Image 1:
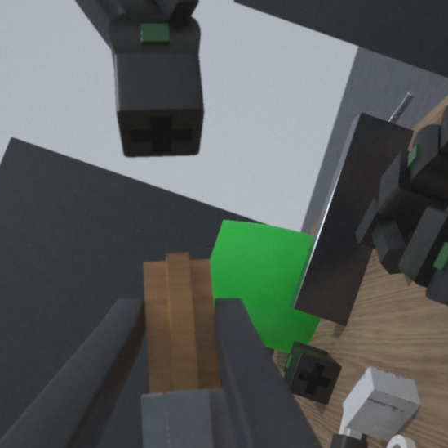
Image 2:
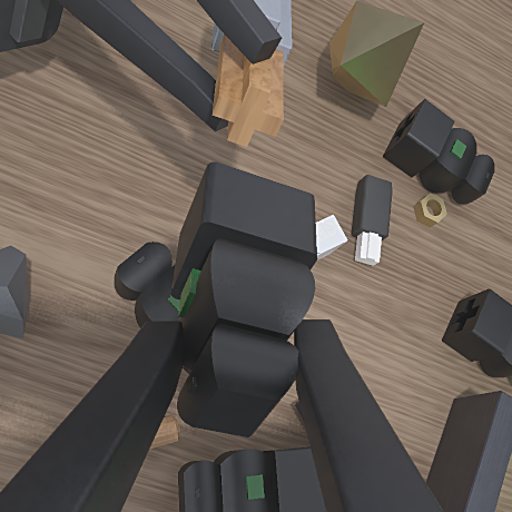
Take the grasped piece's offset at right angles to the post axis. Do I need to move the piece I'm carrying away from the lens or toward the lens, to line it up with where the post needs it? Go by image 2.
I need to move it away from the lens.
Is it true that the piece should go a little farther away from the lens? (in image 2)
Yes
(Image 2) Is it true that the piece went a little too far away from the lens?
No
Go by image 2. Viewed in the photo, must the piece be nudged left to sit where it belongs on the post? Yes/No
Yes
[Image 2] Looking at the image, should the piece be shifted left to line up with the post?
Yes
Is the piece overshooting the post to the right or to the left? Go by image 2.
right
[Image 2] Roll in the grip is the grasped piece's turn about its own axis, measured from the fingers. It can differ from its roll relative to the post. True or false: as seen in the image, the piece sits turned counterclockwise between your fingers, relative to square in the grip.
False
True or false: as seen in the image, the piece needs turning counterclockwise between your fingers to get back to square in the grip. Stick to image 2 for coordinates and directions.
True
